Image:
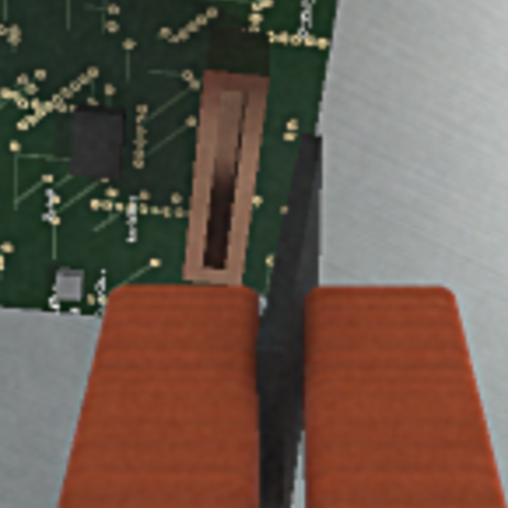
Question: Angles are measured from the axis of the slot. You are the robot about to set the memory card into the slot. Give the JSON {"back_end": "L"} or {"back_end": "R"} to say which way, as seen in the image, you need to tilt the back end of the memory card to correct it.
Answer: {"back_end": "R"}
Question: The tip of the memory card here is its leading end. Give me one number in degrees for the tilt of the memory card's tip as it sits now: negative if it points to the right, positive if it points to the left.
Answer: -8°
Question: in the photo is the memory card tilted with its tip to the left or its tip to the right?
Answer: right
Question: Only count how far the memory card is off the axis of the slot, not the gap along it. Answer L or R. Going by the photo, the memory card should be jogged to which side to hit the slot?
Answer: L
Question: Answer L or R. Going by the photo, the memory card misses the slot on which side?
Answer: R
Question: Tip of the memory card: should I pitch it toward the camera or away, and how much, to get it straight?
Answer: Away, 2°
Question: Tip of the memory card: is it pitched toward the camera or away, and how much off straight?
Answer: Toward, 2°
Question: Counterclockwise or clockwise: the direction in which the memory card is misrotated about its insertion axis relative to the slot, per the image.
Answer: counterclockwise
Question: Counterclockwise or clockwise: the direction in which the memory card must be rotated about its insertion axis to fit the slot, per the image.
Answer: clockwise
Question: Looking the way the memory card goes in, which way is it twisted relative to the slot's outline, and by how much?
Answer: Counterclockwise, 7°
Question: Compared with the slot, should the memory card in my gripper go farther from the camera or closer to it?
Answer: It should go farther from the camera.
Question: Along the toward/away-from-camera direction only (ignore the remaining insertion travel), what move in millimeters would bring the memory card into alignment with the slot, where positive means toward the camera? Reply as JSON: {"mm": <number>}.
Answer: {"mm": -1.6}
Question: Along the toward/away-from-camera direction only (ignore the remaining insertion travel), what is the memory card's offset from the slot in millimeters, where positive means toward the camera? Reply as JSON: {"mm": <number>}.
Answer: {"mm": 1.6}
